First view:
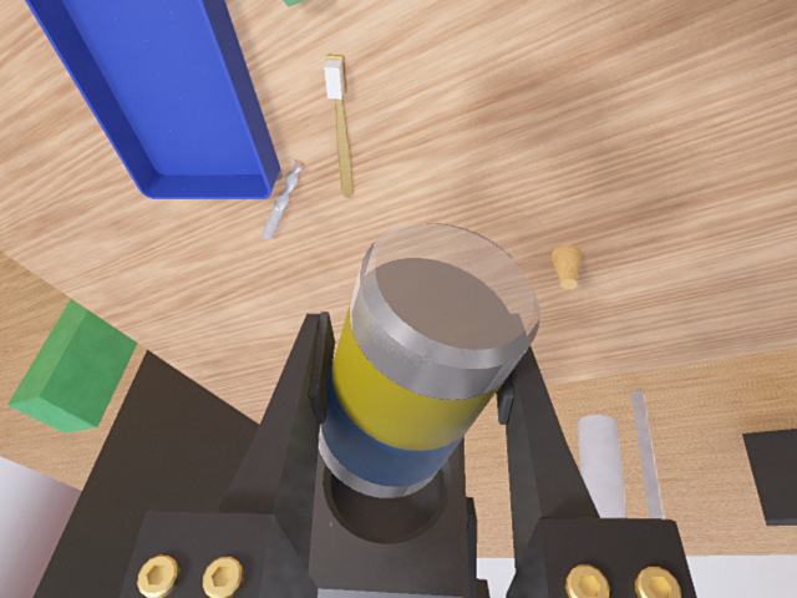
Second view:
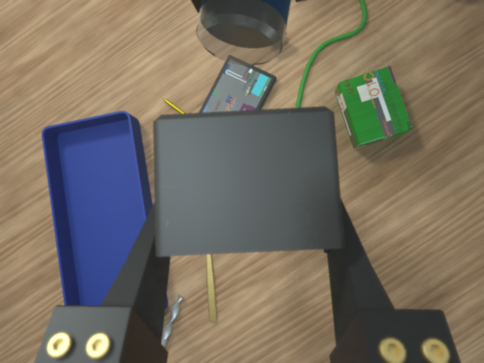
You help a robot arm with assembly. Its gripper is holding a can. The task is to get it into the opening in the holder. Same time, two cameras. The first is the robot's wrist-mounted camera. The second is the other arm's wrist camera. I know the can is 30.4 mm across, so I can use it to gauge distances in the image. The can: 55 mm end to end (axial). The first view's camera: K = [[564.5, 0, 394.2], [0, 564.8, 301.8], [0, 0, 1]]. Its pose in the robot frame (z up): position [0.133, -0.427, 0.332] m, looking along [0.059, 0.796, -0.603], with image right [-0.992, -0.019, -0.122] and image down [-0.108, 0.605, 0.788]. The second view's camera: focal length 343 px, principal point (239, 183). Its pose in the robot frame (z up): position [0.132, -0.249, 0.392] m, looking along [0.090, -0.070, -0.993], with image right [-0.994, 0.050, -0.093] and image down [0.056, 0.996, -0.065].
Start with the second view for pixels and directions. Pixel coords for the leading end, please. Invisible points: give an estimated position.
(238, 46)

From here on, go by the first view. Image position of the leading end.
(380, 436)

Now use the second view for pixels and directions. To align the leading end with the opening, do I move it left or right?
right

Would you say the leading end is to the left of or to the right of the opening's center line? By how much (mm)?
2 mm left

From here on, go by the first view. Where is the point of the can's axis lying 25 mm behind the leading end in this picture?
(408, 379)

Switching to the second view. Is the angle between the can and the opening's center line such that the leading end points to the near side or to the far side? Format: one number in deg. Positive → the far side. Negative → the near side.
-2

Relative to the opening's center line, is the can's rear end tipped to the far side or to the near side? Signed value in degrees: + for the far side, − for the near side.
2

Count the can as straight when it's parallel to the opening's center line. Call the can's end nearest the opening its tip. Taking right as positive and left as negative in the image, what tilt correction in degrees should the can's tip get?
12°

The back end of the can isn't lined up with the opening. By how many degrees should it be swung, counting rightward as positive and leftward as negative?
-12°

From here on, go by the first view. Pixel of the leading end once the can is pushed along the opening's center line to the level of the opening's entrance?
(380, 486)

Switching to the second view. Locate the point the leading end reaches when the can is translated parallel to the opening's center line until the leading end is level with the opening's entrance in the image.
(242, 135)

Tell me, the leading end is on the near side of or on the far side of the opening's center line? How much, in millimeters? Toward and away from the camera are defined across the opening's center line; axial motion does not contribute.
3 mm to the near side

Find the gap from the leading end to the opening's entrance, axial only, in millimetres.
31

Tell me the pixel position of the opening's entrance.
(248, 136)

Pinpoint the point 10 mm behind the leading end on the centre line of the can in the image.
(243, 20)

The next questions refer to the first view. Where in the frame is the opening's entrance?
(387, 476)

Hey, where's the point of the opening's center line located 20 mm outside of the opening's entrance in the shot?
(388, 445)

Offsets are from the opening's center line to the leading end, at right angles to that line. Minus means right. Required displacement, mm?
-2 mm

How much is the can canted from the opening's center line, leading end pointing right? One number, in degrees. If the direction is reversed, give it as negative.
-12

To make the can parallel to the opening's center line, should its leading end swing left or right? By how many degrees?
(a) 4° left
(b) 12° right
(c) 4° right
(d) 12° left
b
